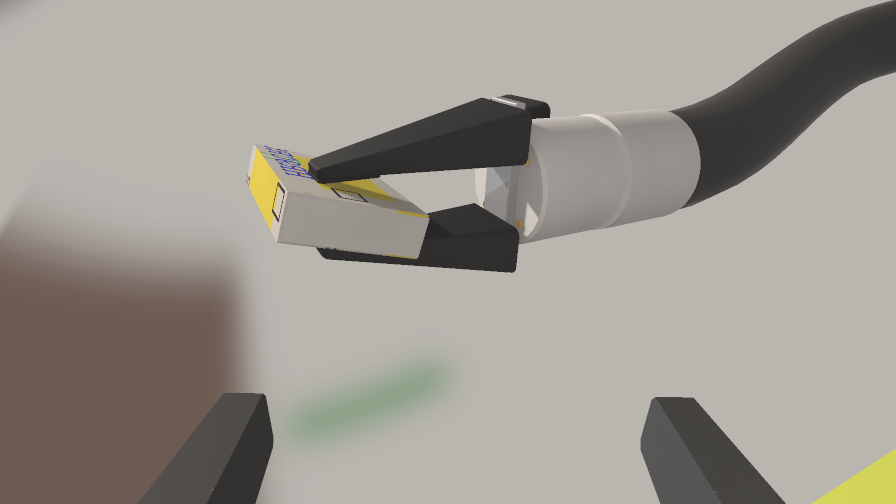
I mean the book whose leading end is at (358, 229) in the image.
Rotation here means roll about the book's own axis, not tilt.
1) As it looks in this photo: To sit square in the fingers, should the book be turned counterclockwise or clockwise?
Counterclockwise

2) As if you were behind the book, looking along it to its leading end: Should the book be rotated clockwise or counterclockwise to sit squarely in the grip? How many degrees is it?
Clockwise, 17°
